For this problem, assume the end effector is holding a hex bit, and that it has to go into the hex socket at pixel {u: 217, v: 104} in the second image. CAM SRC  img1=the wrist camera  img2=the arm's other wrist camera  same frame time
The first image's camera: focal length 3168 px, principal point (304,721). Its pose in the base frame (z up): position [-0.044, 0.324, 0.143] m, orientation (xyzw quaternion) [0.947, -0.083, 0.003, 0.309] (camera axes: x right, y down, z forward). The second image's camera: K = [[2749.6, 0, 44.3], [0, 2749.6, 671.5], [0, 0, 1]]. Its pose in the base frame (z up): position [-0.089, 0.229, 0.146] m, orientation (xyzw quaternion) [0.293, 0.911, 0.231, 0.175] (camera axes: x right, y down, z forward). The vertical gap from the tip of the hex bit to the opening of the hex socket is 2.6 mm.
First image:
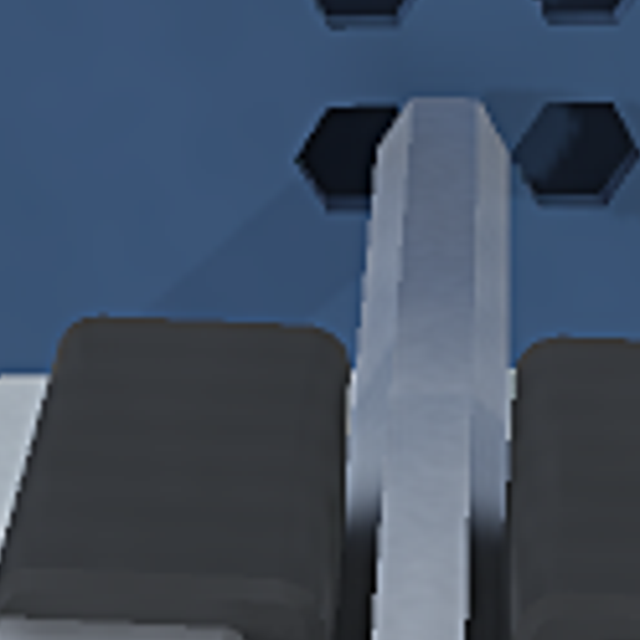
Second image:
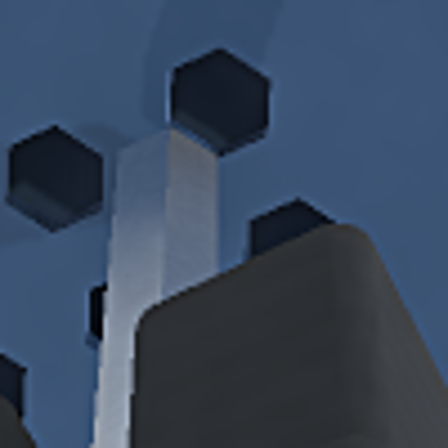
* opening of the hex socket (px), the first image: (360,159)
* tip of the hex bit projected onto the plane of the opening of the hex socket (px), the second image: (174,159)
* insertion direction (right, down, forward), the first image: [-0.06, -0.59, 0.81]
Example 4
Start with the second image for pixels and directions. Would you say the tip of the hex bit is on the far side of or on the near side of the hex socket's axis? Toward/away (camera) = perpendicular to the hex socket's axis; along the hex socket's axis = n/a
far side
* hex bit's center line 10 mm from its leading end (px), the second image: (163,255)
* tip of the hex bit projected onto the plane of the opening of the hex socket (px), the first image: (437,123)
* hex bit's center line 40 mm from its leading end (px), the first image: (421,579)
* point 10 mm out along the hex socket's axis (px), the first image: (377,259)
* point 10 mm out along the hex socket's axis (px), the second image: (191,175)
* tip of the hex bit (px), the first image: (443,148)
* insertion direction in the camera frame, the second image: [0.18, -0.52, 0.83]
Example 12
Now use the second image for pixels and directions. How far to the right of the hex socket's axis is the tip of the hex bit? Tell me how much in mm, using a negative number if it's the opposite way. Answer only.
-1.1
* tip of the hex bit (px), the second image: (166,178)
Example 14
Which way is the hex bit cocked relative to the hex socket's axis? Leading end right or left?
left
